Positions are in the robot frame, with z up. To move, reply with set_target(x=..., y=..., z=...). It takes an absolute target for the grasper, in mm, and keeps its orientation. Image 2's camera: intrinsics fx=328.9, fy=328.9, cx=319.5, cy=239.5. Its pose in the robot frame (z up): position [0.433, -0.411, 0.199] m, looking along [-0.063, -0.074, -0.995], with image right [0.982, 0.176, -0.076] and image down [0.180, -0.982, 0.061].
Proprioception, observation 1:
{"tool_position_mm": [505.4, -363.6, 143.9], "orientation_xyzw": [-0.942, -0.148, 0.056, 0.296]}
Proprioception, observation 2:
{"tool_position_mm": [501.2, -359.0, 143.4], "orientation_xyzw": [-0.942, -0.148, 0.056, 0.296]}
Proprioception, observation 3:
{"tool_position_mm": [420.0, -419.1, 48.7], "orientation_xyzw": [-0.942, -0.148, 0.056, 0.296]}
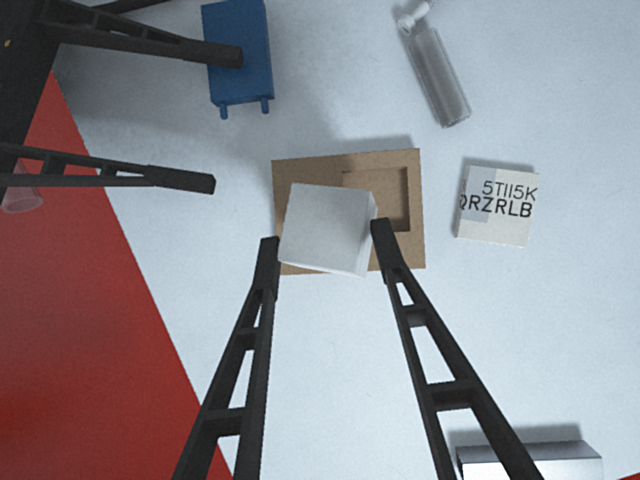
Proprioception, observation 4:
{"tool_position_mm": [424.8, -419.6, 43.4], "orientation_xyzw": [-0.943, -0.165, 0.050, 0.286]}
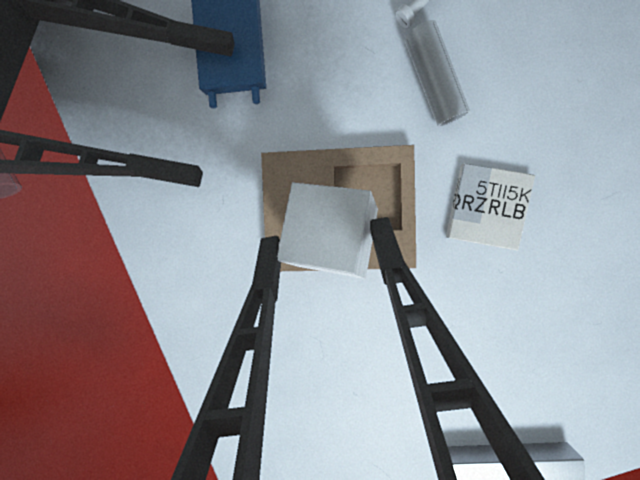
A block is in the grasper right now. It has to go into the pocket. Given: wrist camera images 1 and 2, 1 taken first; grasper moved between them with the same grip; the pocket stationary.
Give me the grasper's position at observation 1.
[505.4, -363.6, 143.9]
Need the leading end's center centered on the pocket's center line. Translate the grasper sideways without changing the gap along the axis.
set_target(x=437.3, y=-395.1, z=43.4)
